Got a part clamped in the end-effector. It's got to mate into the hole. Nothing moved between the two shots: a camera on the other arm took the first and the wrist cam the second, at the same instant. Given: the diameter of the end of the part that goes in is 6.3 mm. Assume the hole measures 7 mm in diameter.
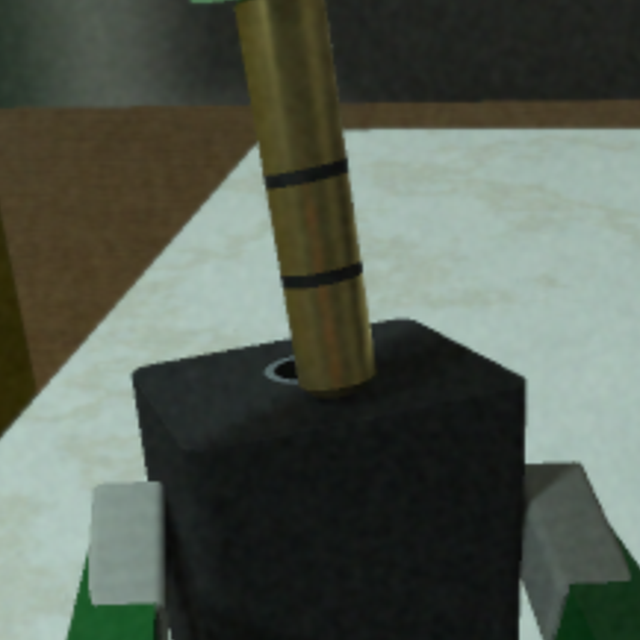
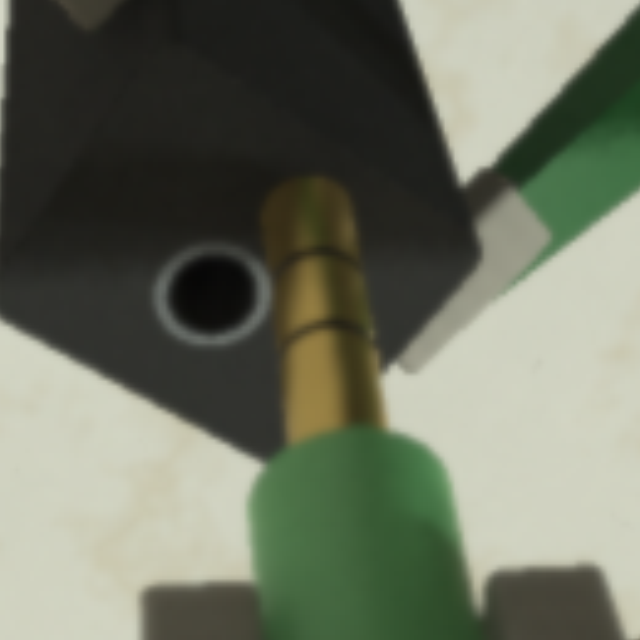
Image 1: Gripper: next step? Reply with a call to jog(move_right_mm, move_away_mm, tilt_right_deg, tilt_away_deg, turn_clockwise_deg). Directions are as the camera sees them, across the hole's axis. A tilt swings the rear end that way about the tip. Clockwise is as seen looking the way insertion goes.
jog(-2.2, 9.6, 5, -4, 0)

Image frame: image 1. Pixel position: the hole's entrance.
[311, 368]

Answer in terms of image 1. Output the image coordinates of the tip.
[339, 389]

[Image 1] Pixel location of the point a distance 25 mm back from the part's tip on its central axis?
[287, 58]

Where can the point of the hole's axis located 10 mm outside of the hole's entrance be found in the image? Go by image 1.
[304, 256]

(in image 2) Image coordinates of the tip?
[305, 207]

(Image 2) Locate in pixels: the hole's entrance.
[212, 295]

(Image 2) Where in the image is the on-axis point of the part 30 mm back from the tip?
[349, 504]

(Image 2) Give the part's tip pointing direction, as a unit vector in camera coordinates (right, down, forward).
[-0.03, -0.78, 0.63]

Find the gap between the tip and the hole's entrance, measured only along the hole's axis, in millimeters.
1.1 mm

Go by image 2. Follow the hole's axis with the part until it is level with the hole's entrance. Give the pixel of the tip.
[303, 200]

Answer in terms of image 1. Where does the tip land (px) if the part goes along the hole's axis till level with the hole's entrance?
[340, 401]

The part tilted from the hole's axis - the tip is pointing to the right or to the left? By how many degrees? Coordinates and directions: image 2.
Right, 1°
